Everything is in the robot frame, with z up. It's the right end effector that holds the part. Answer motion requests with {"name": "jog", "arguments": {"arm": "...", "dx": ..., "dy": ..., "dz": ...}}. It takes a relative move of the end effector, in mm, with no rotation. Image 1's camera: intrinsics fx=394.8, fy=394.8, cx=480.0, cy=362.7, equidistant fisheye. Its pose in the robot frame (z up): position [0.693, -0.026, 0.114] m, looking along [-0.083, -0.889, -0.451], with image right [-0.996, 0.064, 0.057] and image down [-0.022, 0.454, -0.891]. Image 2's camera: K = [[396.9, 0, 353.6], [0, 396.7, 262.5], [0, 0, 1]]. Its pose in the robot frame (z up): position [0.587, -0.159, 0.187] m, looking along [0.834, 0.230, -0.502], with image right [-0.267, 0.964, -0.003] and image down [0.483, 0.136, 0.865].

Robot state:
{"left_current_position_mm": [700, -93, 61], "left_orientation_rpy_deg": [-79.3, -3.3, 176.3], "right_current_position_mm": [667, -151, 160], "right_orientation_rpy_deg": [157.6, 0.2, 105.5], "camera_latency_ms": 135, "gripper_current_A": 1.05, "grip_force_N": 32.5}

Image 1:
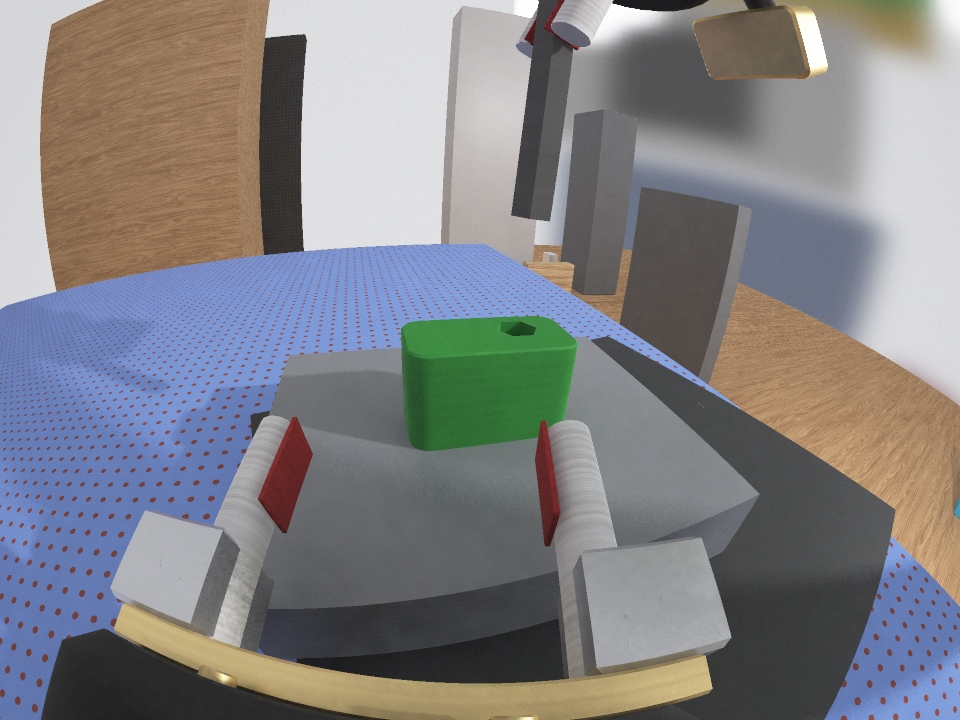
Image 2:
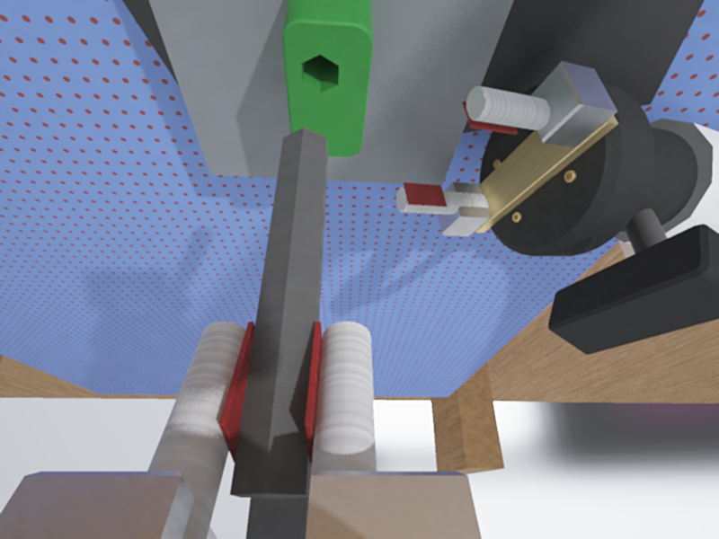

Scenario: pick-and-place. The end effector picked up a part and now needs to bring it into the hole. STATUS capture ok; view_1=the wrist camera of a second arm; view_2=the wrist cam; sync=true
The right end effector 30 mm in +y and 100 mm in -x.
{"name": "jog", "arguments": {"arm": "right", "dx": -100, "dy": 30, "dz": 0}}

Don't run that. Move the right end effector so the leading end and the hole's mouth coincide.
{"name": "jog", "arguments": {"arm": "right", "dx": 2, "dy": 3, "dz": -37}}

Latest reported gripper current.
1.05 A
